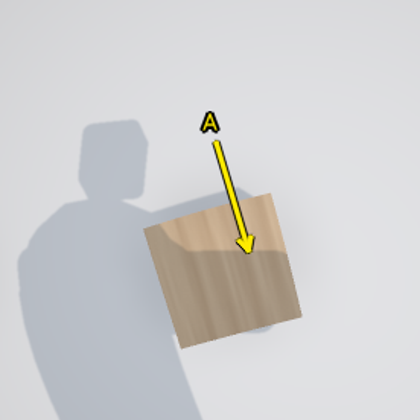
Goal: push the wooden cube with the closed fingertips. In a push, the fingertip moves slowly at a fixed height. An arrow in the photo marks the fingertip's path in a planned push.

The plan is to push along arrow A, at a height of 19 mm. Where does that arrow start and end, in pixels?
From (216, 142) to (248, 250)

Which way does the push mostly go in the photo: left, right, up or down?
down

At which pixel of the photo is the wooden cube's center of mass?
(224, 266)

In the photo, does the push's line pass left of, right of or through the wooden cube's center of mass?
Right of it

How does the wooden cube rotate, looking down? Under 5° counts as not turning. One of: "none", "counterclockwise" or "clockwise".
clockwise
